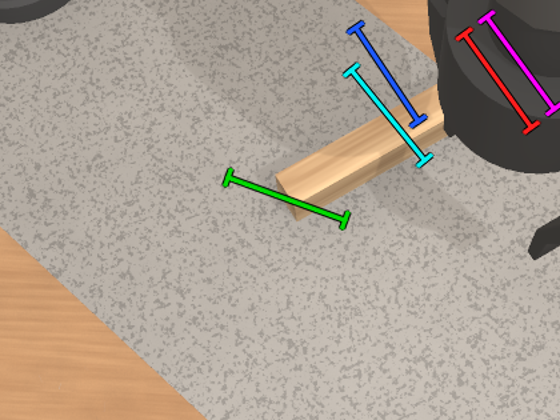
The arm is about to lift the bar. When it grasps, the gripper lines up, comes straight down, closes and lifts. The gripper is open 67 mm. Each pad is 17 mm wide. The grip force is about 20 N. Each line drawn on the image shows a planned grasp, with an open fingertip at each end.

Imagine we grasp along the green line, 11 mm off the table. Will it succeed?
No.
